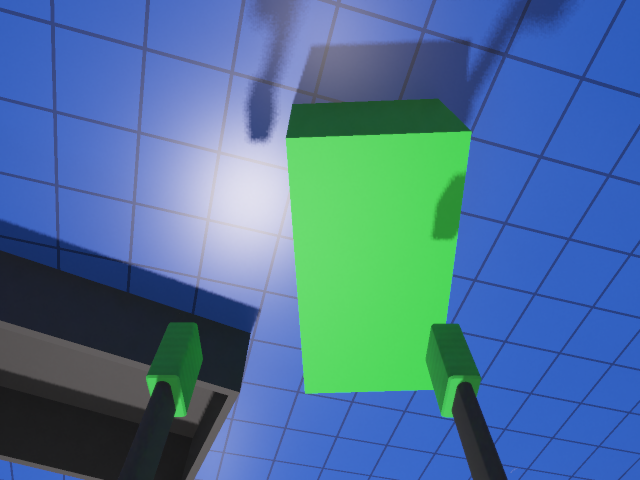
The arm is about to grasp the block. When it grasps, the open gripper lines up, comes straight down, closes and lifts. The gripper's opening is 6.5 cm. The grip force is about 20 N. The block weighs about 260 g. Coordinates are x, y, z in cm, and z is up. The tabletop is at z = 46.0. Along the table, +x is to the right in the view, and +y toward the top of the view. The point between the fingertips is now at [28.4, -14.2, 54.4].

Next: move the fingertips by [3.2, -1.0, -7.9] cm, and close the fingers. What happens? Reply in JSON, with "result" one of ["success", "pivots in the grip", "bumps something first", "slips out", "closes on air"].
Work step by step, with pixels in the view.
Open fingertips: [314, 235] and [458, 236]
Their height above the table: 0.4 cm
Way in: a finger hits the block at [312, 271].
Answer: {"result": "bumps something first"}

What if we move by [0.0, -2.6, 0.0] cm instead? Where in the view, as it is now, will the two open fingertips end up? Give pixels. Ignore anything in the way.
[211, 404] and [417, 405]

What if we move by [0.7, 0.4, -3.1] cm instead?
[239, 270] and [429, 271]

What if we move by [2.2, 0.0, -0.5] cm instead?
[278, 330] and [498, 331]
